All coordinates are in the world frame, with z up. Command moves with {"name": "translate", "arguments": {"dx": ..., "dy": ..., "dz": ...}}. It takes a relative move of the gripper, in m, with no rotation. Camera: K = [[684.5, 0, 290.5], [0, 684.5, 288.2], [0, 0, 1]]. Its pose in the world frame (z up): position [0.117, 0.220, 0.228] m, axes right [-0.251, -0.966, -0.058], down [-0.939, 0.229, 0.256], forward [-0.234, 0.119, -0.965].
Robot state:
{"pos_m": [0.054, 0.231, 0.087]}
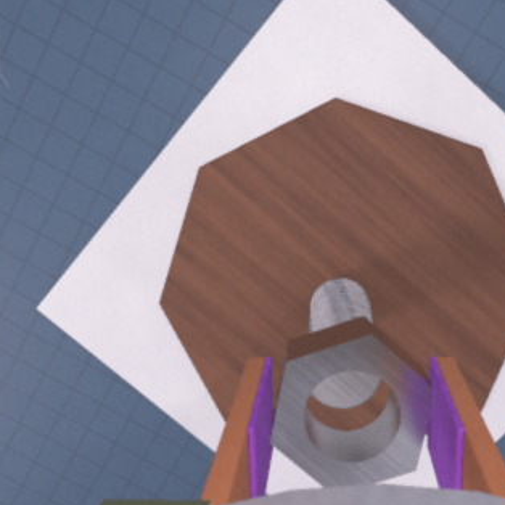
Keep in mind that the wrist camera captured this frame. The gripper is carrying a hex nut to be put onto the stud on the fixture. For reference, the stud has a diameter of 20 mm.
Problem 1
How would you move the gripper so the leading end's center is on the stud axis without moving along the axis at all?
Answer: {"name": "translate", "arguments": {"dx": 0.000, "dy": 0.001, "dz": 0.000}}
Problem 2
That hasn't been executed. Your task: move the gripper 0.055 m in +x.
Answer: {"name": "translate", "arguments": {"dx": 0.055, "dy": 0.000, "dz": 0.000}}
